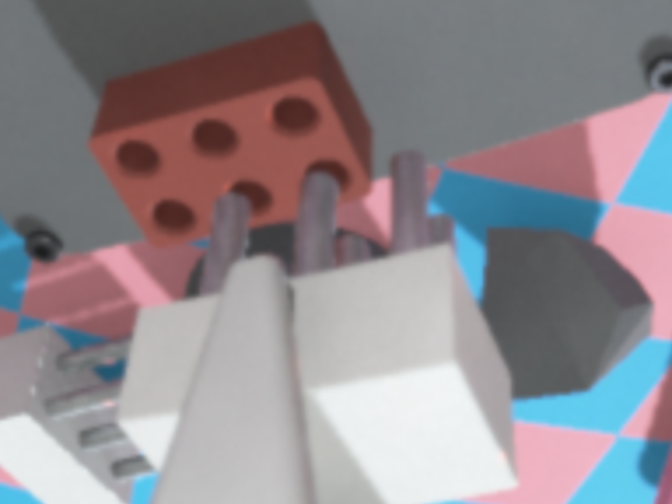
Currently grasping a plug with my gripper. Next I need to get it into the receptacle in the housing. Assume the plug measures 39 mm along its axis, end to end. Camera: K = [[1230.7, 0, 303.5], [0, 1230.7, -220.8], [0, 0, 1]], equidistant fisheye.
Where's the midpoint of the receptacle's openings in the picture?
(230, 169)
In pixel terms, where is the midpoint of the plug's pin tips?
(335, 217)
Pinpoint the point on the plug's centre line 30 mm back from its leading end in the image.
(325, 398)
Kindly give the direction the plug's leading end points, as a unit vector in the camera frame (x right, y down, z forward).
[0.06, -0.41, 0.91]
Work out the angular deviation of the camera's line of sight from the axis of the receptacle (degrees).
42 degrees
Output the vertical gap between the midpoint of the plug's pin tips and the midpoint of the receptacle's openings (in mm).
13 mm
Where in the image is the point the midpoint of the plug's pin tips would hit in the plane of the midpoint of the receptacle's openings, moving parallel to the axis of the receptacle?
(336, 153)
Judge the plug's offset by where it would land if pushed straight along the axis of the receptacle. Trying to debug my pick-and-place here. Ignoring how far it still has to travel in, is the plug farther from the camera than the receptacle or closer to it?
Closer
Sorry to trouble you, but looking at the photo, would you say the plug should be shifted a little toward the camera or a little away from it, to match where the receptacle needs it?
away
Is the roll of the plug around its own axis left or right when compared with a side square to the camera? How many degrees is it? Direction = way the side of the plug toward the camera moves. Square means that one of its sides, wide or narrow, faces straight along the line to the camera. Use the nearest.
Left, 23 degrees
